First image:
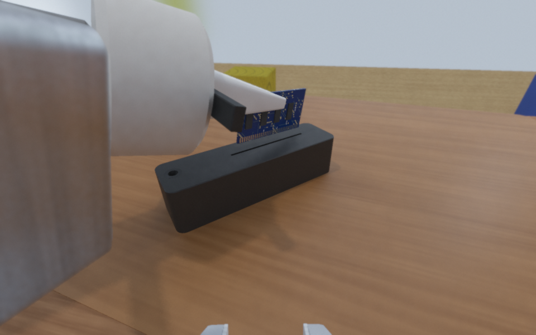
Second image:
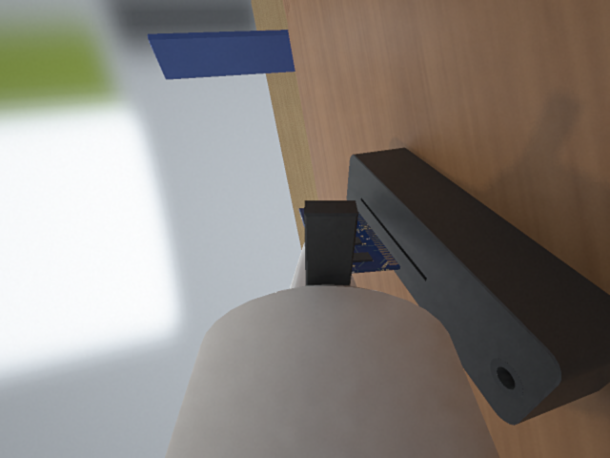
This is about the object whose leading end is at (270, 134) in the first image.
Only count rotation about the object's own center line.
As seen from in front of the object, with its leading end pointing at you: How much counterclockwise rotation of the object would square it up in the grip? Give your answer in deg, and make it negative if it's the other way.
+12
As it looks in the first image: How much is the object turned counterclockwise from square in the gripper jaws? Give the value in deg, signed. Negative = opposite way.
+12
